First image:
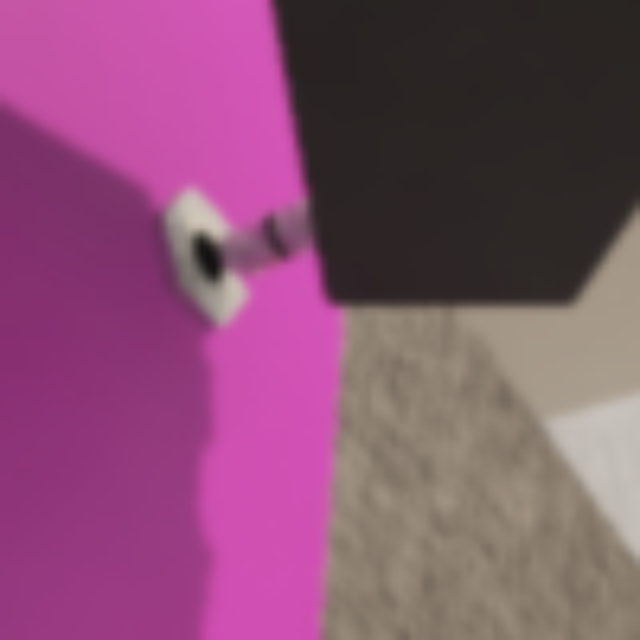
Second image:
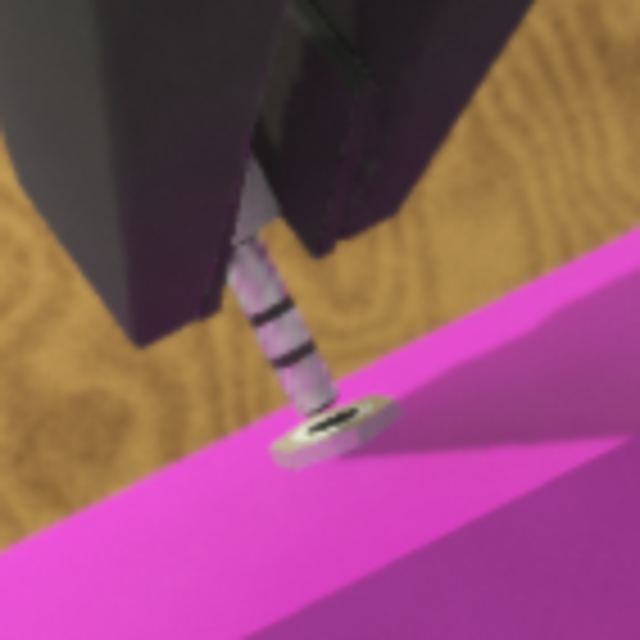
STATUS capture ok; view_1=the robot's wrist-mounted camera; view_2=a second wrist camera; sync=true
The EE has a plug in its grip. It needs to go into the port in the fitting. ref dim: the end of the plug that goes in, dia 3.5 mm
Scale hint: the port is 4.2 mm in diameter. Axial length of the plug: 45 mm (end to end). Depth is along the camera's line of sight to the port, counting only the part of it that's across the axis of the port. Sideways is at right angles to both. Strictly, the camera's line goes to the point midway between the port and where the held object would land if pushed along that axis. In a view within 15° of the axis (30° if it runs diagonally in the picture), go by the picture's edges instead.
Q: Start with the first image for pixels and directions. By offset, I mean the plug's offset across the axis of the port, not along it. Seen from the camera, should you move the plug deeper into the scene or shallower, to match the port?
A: Shallower
